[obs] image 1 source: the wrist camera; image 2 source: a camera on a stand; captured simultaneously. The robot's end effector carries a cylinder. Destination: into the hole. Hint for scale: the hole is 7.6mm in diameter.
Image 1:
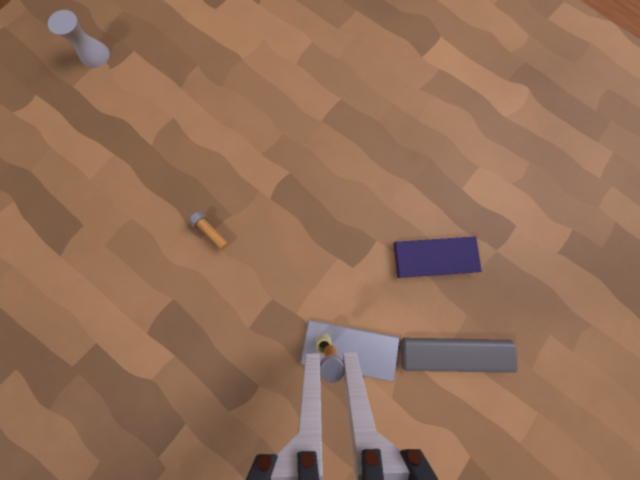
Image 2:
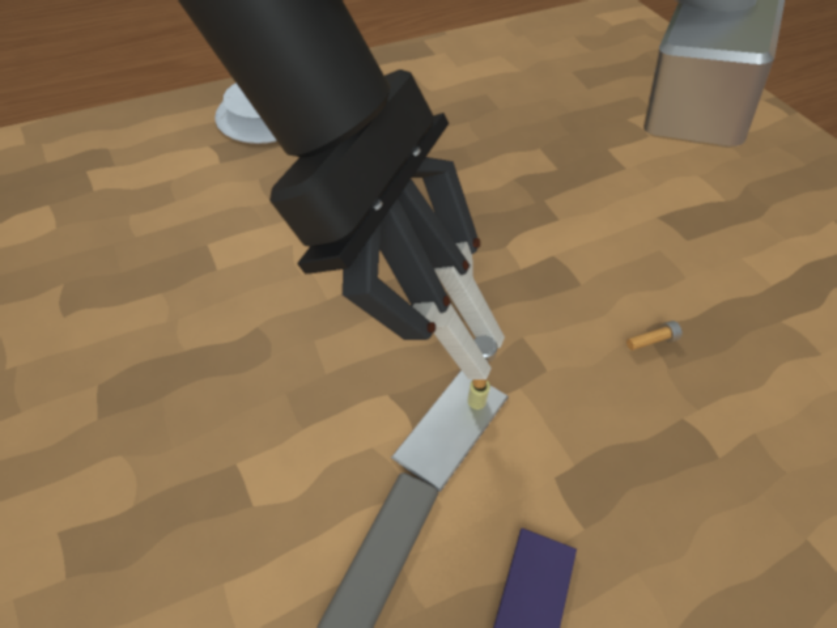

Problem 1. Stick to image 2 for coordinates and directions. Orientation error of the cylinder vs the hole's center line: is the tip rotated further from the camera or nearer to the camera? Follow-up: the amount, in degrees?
Nearer, 2 degrees
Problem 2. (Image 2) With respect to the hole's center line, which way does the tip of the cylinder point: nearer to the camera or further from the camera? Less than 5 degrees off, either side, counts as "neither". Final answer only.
neither
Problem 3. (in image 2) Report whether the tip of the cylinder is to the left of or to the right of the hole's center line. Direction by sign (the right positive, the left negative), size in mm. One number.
-0.8
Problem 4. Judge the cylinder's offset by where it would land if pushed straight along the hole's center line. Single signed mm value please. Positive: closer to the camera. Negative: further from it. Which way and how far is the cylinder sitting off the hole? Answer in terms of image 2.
3.4
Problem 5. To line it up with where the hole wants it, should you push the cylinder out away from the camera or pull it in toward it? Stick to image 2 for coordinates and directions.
Push out
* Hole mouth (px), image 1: (324, 346)
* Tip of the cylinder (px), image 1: (330, 350)
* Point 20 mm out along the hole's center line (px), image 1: (325, 355)
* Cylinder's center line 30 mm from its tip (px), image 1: (332, 369)
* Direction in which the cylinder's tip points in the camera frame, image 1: [0.01, 0.10, 0.99]
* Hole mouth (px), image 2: (480, 385)
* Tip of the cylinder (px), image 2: (479, 382)
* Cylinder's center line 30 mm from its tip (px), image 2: (484, 347)
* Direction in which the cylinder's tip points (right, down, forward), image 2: [0.00, 0.64, 0.77]
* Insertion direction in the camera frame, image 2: [-0.03, 0.61, 0.79]
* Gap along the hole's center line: 8.3 mm
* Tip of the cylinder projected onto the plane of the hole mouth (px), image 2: (477, 390)
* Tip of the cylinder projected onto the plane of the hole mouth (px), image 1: (329, 347)
